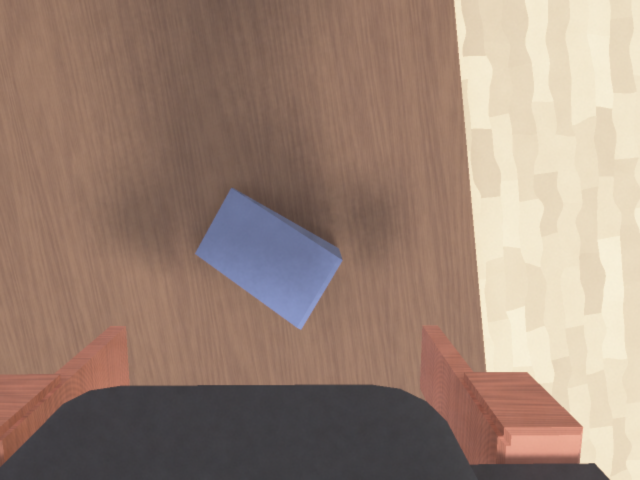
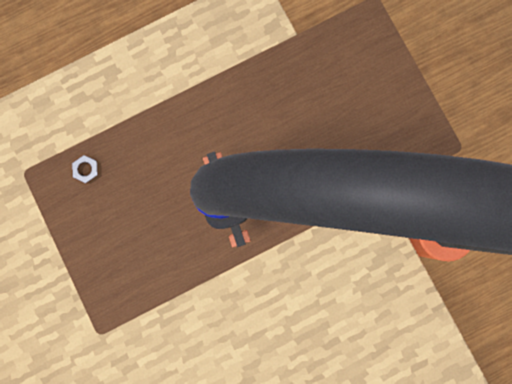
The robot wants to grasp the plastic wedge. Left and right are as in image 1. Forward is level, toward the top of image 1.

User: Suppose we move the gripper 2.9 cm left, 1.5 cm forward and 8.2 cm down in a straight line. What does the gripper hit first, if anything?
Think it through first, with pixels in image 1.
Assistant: Path of the gripper's tip: (275, 356) to (225, 256)
Height above the table: 8.2 cm to 0.0 cm
After 6.3 cm, a finger hits the plastic wedge at (342, 259).
Answer: The plastic wedge
